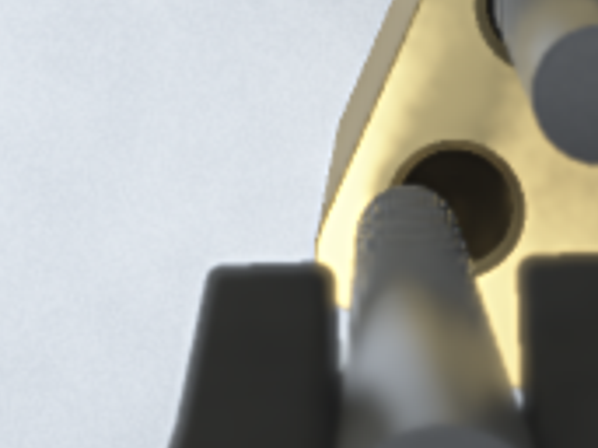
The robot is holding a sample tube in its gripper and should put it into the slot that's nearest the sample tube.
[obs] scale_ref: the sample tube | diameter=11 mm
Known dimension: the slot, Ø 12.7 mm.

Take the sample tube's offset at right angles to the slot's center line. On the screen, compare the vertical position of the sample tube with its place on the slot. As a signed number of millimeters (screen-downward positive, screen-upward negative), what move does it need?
-1.1 mm
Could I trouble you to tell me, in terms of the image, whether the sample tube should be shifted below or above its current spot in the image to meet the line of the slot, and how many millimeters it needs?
Above, 1.1 mm
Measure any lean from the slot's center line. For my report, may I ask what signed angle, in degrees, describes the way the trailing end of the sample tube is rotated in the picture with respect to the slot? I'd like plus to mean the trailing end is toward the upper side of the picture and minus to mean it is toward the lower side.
+6°
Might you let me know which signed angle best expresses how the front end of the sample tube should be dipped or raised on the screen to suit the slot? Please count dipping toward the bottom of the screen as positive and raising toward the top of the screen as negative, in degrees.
-6°
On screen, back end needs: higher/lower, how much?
Lower, 6°
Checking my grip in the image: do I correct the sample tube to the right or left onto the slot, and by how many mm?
Right, 5.3 mm
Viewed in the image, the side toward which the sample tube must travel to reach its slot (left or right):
Right
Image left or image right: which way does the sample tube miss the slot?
Image left
